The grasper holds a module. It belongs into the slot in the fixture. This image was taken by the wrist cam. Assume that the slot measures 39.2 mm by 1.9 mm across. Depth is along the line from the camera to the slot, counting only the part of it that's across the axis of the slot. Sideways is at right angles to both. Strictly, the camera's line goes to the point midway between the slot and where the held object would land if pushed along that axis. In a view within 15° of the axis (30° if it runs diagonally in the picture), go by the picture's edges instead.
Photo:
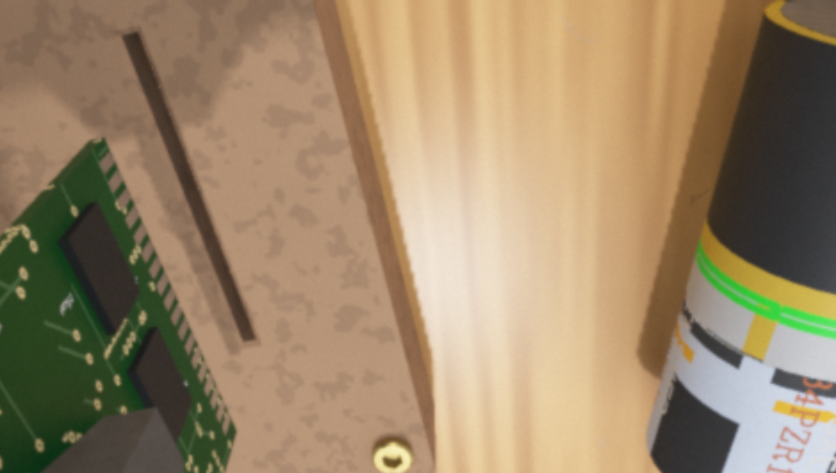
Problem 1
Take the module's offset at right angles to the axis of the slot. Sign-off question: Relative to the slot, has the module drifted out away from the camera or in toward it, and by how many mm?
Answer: Out away from the camera, 7 mm

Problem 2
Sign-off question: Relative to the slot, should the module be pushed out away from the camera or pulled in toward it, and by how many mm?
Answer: In toward the camera, 7 mm
